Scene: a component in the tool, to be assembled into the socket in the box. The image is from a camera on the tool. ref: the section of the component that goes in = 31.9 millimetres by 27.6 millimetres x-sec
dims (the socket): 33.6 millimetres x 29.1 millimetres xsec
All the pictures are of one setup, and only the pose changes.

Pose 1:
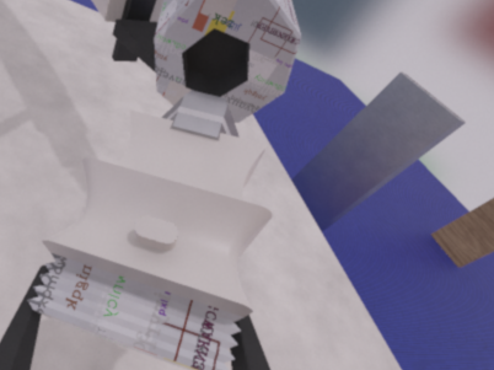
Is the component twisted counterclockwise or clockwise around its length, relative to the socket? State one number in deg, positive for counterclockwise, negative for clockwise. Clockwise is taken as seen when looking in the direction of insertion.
+16
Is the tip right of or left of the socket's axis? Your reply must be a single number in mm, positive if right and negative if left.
-4
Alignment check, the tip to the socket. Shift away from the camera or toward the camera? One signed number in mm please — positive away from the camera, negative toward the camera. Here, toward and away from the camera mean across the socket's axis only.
-2

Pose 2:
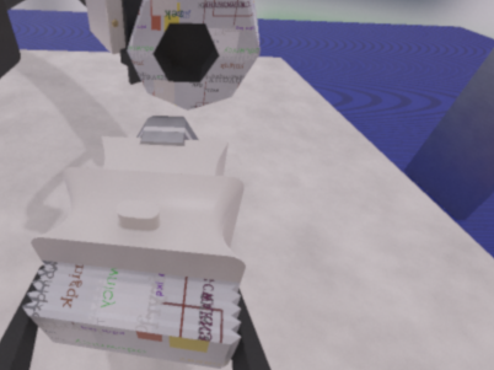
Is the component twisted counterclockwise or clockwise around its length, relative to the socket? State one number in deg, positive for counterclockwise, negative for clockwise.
+2
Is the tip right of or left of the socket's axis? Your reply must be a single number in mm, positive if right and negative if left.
0
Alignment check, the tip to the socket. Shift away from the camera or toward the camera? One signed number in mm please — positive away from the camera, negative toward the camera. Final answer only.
-15

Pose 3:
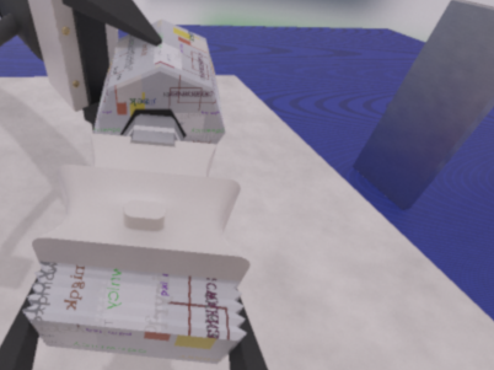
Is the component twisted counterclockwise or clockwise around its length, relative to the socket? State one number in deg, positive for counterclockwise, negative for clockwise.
-4
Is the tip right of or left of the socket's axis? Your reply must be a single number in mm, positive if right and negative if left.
0
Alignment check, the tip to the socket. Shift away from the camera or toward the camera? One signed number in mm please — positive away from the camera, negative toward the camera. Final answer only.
+9

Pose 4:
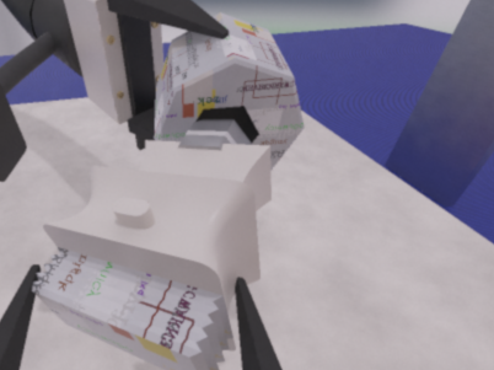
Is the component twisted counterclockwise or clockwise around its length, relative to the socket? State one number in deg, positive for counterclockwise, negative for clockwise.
+11
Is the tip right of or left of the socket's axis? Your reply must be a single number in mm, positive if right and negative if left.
0
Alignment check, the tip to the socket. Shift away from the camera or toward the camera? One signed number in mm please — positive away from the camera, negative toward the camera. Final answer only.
+2

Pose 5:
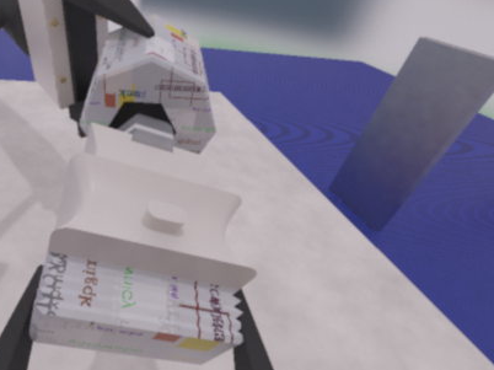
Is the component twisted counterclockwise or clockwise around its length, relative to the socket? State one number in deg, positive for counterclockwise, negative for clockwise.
-16
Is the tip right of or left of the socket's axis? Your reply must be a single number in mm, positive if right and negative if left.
+1
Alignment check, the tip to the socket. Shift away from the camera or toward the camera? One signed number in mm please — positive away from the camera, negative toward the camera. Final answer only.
+2

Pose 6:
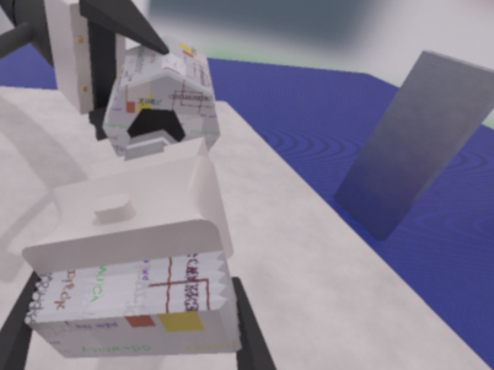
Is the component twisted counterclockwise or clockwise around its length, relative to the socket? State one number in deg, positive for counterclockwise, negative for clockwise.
+22
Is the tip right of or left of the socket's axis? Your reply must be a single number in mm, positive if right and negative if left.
+1
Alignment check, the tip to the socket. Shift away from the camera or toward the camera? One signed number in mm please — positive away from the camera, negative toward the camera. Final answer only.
+8

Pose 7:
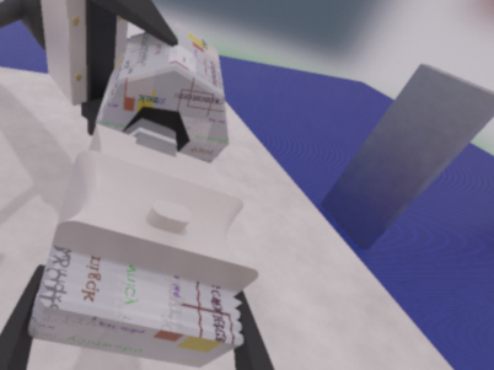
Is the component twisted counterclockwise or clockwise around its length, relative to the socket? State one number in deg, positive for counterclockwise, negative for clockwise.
-14
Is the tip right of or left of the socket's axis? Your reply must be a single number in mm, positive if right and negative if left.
-4
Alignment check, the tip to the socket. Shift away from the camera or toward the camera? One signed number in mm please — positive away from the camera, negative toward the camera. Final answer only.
+2
